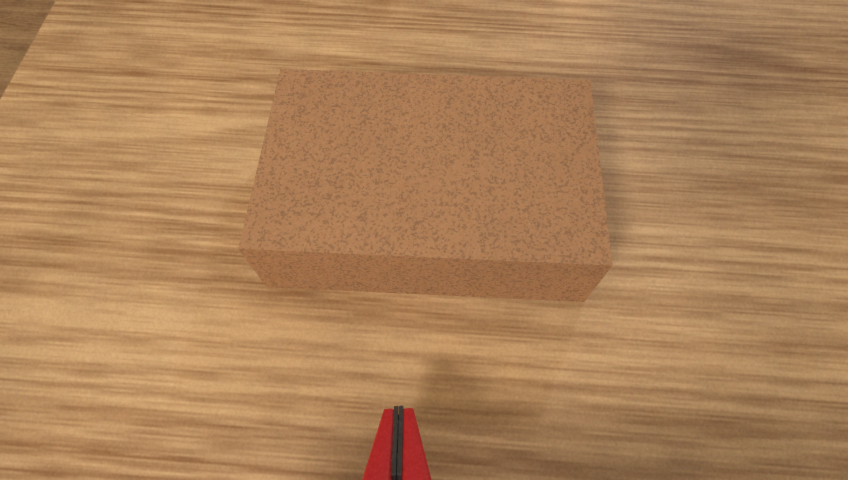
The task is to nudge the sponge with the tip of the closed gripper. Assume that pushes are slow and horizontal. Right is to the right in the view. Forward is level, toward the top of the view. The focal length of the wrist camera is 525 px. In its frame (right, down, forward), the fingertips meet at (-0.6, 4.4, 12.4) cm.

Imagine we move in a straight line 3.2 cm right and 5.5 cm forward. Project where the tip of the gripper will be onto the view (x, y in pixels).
(518, 223)

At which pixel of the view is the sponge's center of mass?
(429, 183)

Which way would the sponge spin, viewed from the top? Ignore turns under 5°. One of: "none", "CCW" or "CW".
CCW
